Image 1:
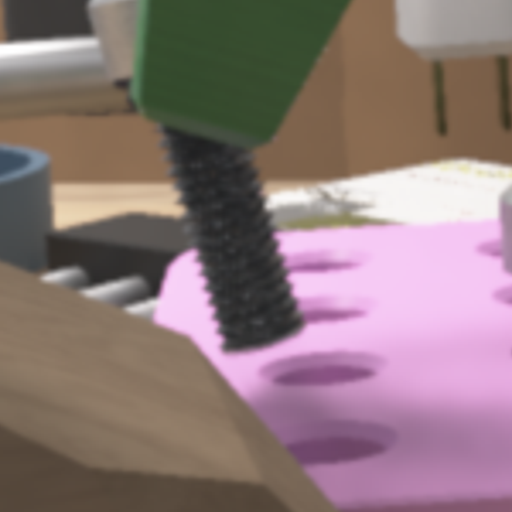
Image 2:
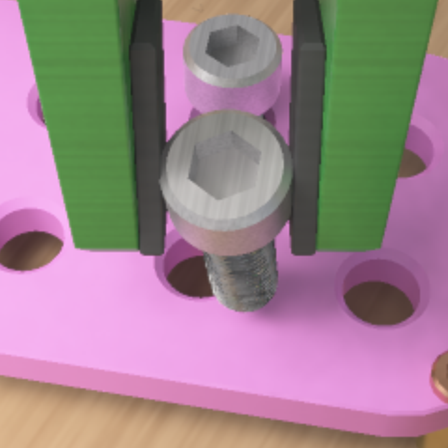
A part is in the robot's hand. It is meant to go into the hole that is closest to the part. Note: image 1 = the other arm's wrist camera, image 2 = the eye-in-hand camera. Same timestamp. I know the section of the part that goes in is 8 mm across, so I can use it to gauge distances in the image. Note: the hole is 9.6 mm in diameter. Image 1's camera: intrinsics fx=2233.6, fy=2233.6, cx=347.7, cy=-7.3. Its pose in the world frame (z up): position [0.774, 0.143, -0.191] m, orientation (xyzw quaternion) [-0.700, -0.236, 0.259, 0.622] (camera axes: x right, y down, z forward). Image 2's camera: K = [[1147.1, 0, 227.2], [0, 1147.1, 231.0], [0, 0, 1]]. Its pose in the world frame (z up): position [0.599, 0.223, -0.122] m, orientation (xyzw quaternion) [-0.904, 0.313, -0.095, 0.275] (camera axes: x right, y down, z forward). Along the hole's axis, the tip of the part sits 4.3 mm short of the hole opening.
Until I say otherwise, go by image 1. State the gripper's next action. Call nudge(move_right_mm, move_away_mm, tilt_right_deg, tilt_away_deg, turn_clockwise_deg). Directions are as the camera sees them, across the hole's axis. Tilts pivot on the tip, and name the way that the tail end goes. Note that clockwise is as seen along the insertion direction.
nudge(4.9, 6.1, 12, -2, 0)
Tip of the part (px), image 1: [264, 341]
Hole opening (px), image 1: [323, 367]
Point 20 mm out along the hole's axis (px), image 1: [307, 142]
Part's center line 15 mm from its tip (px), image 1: [214, 172]
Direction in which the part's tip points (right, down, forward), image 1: [0.28, 0.96, 0.06]
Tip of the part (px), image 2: [245, 282]
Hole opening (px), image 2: [201, 260]
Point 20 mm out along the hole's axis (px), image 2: [197, 162]
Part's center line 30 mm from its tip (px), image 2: [226, 175]
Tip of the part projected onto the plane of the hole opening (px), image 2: [244, 300]
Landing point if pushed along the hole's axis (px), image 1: [268, 390]
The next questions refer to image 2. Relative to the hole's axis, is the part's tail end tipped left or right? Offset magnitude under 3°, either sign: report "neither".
Left
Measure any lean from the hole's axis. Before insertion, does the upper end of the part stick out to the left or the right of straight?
left
